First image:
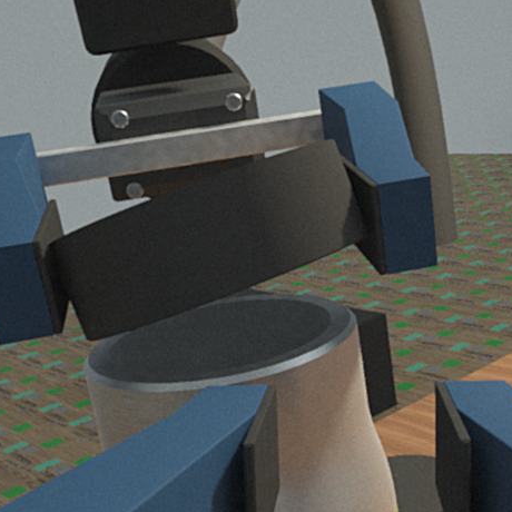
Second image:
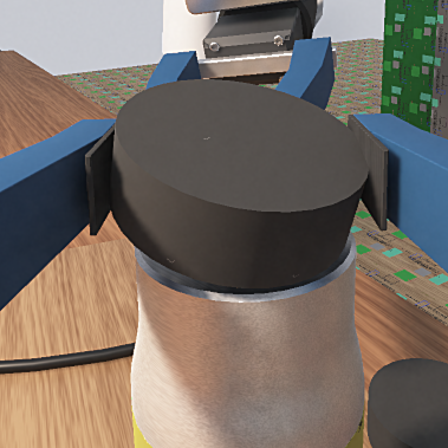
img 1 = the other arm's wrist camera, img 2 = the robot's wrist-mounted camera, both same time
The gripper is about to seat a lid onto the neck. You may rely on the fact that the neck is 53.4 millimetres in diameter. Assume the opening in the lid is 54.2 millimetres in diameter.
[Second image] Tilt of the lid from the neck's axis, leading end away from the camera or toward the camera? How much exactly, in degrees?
Away, 11.7°

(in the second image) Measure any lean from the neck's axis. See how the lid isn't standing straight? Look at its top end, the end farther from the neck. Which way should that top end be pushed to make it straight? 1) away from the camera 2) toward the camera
1

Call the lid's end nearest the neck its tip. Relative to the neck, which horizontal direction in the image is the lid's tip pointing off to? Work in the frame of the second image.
Left

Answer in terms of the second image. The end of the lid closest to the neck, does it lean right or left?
It leans left.

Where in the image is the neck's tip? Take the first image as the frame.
(220, 333)

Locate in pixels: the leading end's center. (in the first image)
(229, 286)

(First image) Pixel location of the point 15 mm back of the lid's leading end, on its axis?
(200, 212)

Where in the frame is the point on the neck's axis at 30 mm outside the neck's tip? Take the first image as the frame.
(192, 180)

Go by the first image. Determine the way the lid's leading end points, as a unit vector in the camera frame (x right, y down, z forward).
[0.35, 0.93, 0.15]

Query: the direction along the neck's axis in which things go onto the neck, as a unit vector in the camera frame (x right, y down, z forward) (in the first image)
[0.13, 0.94, 0.32]

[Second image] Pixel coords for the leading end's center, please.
(230, 200)

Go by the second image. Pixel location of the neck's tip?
(244, 234)

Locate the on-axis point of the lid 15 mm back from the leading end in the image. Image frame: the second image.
(240, 147)

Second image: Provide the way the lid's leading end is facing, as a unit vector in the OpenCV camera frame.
[-0.16, 0.89, 0.42]

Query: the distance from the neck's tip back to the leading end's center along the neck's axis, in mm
8.9 mm

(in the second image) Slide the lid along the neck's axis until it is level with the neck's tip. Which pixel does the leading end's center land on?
(230, 234)

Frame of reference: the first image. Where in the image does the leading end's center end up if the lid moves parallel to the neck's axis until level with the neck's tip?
(237, 329)

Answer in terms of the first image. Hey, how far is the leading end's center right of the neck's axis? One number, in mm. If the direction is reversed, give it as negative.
3.3

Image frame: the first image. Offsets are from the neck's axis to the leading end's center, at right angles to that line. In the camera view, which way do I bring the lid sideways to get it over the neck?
To the left

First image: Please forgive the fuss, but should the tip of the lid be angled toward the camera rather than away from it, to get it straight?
No

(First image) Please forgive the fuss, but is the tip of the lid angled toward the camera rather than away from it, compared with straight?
Yes
